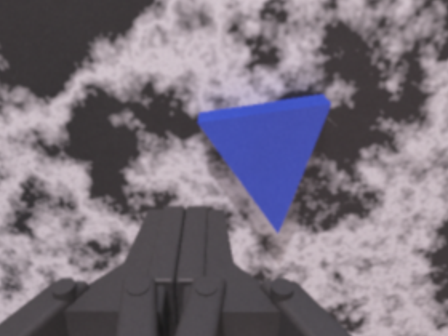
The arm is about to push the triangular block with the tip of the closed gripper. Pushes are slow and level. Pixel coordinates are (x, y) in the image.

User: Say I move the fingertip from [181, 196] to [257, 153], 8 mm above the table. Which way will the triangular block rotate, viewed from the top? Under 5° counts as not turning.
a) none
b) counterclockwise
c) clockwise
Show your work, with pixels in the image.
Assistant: In the image, it goes mostly right.
The center of mass is at [267, 150].
The push's line passes through the center of mass.
Pushing right, through the center of mass, slides it with almost no turn.
Answer: a
